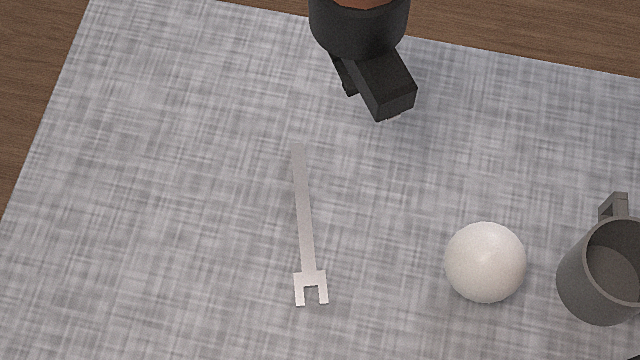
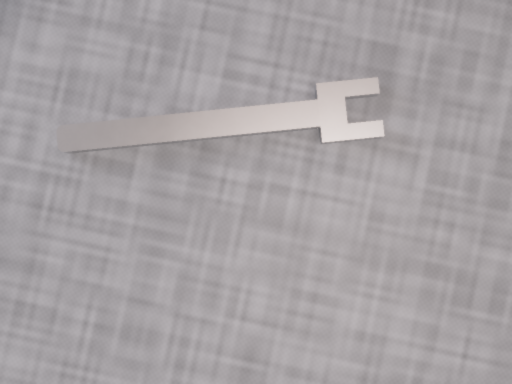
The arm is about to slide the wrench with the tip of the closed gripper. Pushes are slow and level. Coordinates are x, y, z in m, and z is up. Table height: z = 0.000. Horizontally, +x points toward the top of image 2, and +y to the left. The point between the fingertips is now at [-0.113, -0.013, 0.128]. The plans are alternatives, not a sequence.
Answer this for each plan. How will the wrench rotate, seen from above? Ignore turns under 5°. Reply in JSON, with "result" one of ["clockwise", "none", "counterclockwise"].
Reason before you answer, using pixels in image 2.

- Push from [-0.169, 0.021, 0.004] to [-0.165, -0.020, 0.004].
Center of mass: [234, 122]
Path: [4, 151] to [86, 143]
Looking along the push, its line passes 0.003 m right of the center of mass.
That leaves almost no lever to turn it.
Answer: {"result": "none"}

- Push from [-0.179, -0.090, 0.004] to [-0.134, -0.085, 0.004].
Center of mass: [234, 122]
Path: [224, 171] to [215, 81]
Looking along the push, its line passes 0.008 m left of the center of mass.
Pushing on the left turns it clockwise.
Answer: {"result": "clockwise"}
